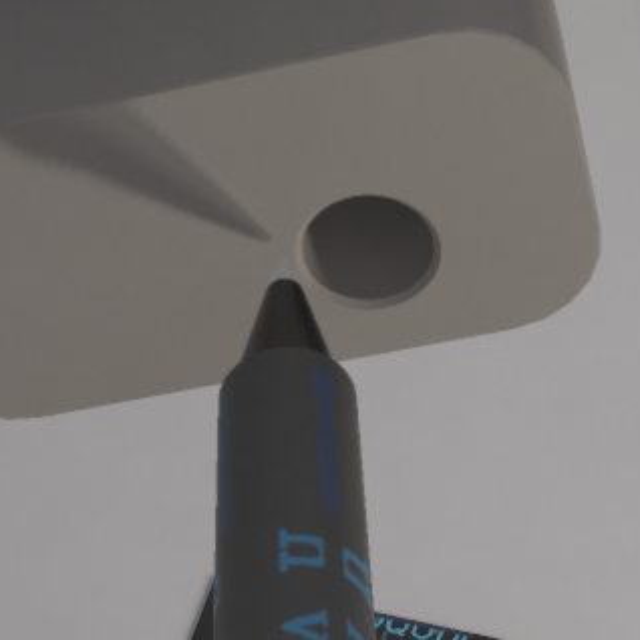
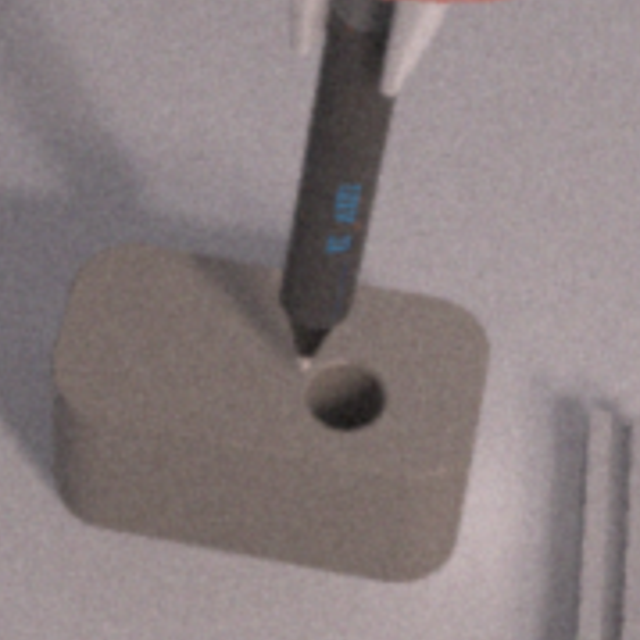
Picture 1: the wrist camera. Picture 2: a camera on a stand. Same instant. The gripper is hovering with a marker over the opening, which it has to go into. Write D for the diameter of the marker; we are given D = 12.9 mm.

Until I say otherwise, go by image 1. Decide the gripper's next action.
Tilt the marker's rear end 3 degrees left and 2 degrees to the far side, pivoting on its leading end. Move the marker 8.8 mm right. Then slide it straight in.
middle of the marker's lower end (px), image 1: [283, 261]
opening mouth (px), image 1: [367, 252]
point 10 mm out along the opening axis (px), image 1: [368, 315]
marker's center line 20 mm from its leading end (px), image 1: [287, 388]
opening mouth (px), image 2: [345, 395]
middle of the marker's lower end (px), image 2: [302, 367]
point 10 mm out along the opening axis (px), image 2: [348, 365]
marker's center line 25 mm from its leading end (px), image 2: [318, 287]
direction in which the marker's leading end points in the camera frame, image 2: [-0.11, 0.59, 0.80]
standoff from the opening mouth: 2.2 mm
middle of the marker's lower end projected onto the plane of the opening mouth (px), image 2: [302, 374]
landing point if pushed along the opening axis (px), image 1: [284, 248]
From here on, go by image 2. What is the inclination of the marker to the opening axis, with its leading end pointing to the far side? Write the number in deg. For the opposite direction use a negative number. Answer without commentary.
-1
